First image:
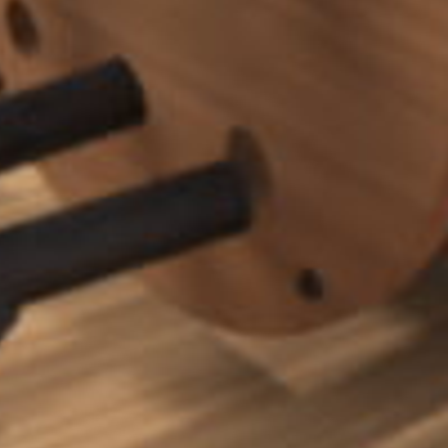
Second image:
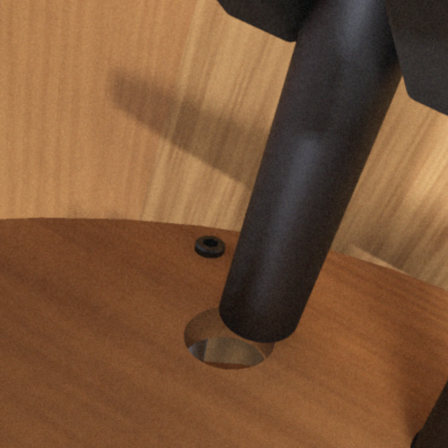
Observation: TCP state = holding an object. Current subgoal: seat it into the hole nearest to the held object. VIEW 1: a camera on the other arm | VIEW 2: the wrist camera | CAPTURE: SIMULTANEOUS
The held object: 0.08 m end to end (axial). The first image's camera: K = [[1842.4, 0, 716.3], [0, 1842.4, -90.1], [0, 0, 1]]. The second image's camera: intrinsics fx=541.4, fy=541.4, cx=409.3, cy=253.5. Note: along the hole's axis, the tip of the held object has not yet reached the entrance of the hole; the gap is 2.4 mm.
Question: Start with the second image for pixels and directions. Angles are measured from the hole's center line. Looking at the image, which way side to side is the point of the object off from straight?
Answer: Left

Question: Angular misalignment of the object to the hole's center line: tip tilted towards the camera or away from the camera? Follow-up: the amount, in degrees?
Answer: 3° away

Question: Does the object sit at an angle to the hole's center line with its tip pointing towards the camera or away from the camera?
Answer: Away

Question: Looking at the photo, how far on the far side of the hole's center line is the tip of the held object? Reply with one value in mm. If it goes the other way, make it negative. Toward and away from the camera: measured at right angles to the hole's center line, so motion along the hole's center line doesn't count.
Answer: 4

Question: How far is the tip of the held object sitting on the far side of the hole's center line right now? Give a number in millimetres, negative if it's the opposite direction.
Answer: 4
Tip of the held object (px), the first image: (234, 195)
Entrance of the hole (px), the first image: (248, 165)
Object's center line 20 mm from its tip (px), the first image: (120, 232)
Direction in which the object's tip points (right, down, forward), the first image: [0.75, -0.20, 0.62]
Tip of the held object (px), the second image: (259, 312)
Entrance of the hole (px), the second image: (230, 336)
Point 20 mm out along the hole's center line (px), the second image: (252, 233)
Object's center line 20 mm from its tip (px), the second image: (293, 217)
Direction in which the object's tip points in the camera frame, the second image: [-0.39, 0.74, 0.54]
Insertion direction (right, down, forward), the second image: [-0.32, 0.79, 0.52]
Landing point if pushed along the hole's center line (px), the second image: (257, 323)
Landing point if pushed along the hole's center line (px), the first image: (246, 190)
